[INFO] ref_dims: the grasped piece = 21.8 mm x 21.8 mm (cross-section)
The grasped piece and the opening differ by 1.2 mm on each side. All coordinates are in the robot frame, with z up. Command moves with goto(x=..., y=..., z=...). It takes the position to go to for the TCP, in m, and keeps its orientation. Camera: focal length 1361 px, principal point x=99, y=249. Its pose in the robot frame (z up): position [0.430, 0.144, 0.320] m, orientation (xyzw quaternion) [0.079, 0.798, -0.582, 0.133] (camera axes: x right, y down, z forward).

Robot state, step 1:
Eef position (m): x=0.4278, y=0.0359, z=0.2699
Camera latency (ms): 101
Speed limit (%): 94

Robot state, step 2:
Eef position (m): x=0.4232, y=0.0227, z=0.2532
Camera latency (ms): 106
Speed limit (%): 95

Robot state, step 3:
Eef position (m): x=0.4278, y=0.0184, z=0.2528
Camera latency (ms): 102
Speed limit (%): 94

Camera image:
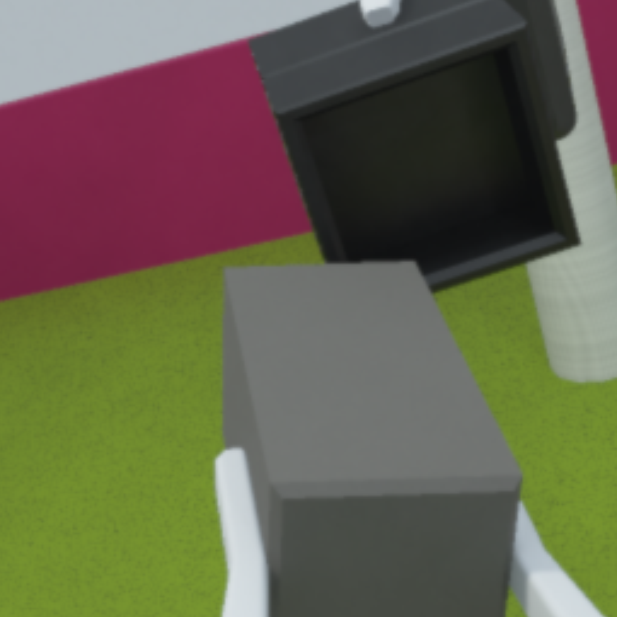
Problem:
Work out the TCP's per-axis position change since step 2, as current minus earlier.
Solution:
x=0.0046, y=-0.0043, z=-0.0004
